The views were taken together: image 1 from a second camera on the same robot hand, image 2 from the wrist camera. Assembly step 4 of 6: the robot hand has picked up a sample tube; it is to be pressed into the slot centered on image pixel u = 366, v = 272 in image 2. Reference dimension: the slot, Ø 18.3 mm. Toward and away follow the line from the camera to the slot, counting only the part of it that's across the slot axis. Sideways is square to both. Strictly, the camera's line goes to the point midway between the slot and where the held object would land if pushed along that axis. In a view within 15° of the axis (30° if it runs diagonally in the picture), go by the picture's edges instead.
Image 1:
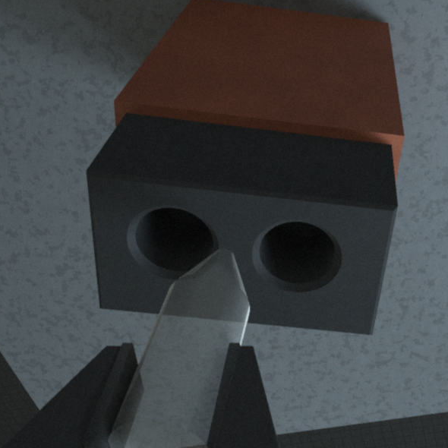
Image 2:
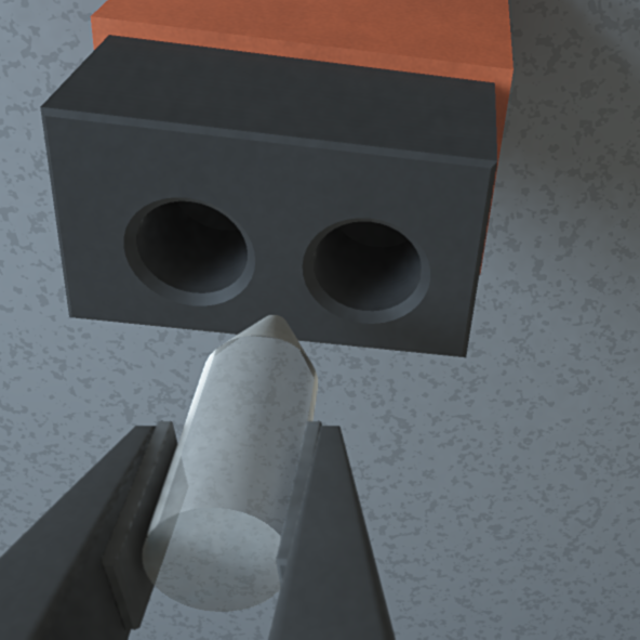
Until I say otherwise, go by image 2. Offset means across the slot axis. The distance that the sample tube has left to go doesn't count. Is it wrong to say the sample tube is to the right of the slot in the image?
Yes
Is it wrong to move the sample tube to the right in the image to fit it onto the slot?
No
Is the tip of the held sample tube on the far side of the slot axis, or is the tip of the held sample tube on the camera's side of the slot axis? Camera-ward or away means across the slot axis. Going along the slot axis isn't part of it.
Far side
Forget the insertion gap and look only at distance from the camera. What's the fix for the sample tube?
Move it toward the camera.
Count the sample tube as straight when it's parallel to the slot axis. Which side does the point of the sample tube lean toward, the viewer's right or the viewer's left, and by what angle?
The viewer's left, 2.1°
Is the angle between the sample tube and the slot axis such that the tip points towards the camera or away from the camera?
Away
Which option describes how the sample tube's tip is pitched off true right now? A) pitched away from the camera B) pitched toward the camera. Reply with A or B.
A
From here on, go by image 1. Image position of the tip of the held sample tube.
(224, 255)
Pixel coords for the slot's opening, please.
(173, 244)
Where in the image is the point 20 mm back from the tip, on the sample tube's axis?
(202, 322)
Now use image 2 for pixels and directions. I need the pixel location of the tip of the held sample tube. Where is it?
(274, 325)
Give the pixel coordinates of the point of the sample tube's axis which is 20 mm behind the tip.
(255, 404)
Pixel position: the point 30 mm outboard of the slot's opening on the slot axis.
(344, 394)
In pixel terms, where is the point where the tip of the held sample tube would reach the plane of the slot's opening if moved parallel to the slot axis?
(285, 290)
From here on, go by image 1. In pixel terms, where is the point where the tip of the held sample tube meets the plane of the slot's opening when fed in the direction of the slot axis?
(231, 231)
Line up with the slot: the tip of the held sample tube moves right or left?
Left
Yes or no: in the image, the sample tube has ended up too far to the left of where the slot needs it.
No
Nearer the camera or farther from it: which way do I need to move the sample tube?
Farther from it.
